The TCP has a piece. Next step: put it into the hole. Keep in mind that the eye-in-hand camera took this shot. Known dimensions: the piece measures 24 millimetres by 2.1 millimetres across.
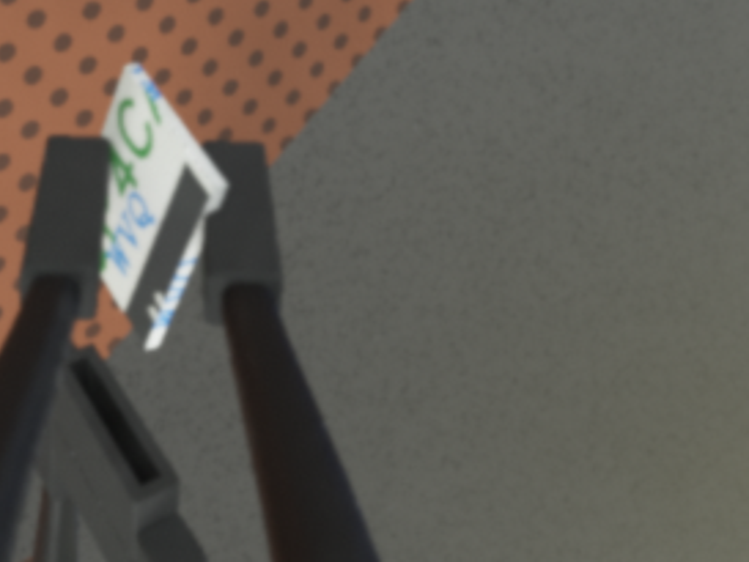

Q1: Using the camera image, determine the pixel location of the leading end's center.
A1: (111, 281)

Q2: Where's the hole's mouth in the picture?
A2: (112, 417)

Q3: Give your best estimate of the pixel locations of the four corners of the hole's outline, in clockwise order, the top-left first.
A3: (67, 364), (87, 356), (161, 476), (140, 486)

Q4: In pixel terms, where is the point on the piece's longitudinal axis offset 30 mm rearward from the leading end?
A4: (170, 132)

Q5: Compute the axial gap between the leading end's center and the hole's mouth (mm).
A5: 29 mm

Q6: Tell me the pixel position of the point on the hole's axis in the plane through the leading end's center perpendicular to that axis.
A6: (112, 281)

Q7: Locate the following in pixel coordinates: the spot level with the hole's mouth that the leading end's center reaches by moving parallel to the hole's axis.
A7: (111, 417)

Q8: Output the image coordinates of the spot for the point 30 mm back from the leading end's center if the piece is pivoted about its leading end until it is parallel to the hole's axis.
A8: (111, 118)

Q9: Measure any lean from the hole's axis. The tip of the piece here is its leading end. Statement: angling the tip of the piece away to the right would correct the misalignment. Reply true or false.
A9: true

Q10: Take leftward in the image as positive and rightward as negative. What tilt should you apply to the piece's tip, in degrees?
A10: -15°

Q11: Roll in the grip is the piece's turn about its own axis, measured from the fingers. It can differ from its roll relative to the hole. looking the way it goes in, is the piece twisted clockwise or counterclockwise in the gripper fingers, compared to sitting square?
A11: counterclockwise

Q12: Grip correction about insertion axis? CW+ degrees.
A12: +32°

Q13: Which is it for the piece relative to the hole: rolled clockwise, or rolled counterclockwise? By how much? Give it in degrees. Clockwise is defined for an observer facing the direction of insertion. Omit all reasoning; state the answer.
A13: counterclockwise, 2°

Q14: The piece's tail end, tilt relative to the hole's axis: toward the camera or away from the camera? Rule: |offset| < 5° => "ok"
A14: ok

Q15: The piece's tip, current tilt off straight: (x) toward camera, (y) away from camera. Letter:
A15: y
